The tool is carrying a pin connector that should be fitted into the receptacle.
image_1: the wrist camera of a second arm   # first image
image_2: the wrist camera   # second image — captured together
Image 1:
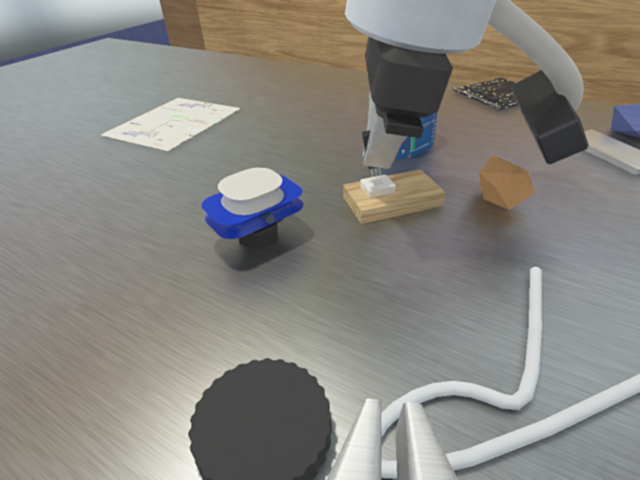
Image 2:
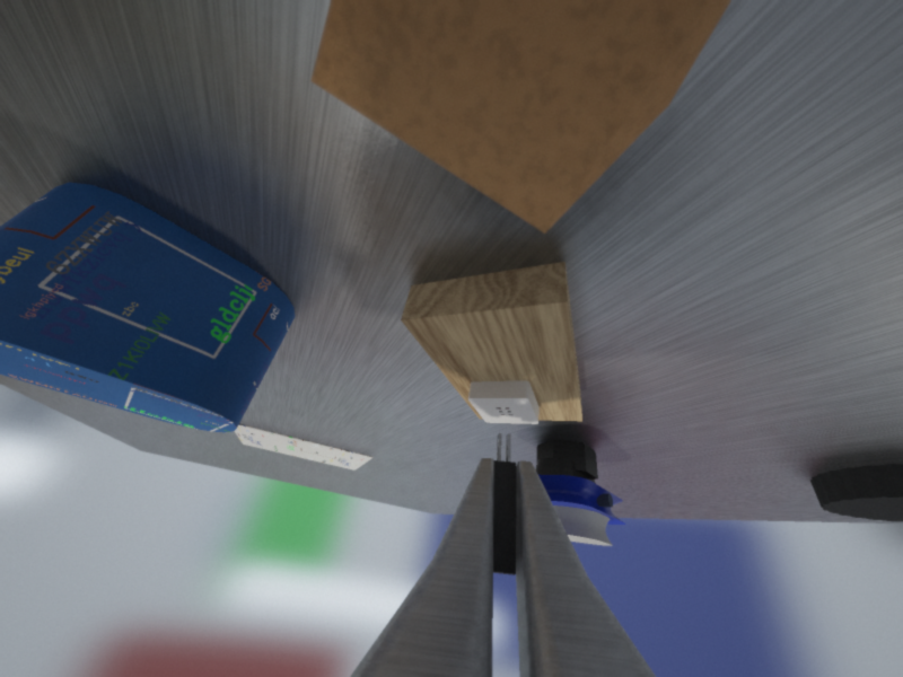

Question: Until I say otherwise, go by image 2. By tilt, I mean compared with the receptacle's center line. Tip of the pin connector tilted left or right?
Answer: Left
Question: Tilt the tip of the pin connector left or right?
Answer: Right
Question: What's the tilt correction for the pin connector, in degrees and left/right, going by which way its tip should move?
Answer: 2.7° right
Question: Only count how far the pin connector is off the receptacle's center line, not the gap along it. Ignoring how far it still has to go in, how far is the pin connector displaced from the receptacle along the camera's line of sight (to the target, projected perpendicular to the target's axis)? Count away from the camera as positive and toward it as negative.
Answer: +1 mm
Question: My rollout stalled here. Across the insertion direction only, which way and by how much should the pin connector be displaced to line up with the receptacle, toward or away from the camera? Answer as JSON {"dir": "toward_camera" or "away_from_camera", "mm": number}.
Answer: {"dir": "toward_camera", "mm": 1}
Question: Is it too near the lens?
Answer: No
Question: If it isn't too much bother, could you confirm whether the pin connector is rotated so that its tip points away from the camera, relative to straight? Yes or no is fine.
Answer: No
